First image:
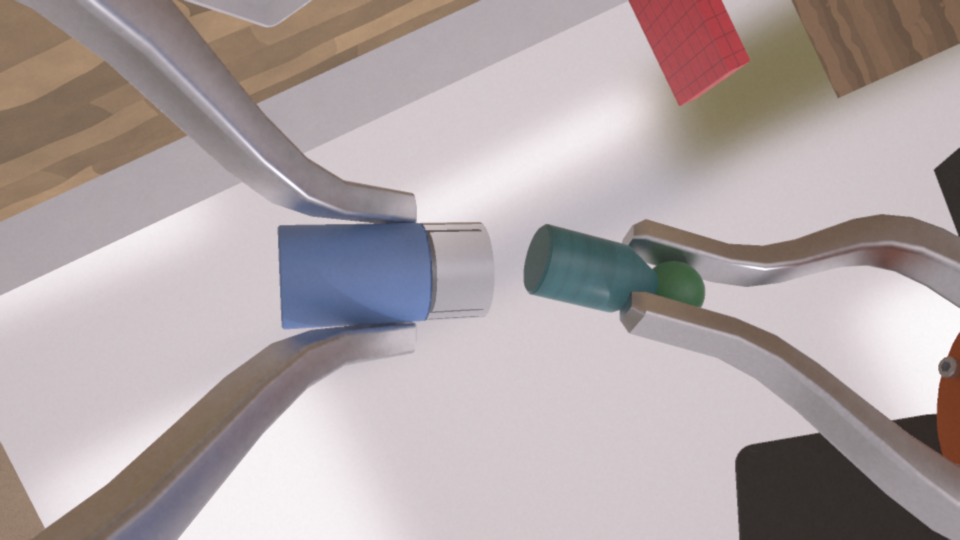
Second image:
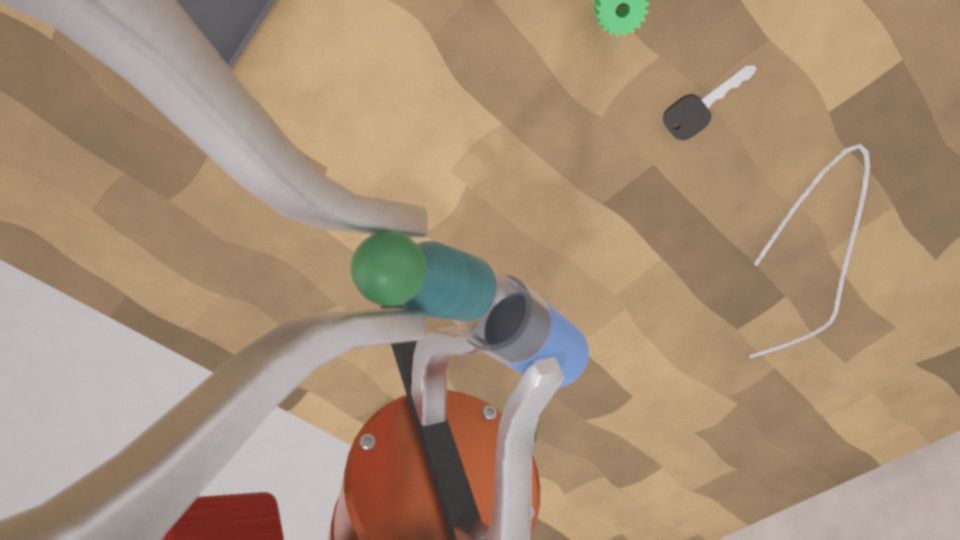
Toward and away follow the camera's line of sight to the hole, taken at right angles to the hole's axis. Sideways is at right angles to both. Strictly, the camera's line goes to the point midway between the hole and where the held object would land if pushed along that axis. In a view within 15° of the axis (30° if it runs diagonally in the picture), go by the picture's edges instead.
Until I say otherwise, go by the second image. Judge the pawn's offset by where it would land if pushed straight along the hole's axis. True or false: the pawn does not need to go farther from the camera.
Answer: True

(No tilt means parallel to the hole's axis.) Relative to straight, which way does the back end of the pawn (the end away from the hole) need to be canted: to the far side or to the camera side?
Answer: Far side

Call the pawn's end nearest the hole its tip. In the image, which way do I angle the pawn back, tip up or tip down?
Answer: Tip down

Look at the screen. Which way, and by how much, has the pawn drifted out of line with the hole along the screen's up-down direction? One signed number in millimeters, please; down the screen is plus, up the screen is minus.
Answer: -0.6 mm

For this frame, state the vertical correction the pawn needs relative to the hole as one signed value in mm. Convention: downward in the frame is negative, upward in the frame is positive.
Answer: -0.6 mm
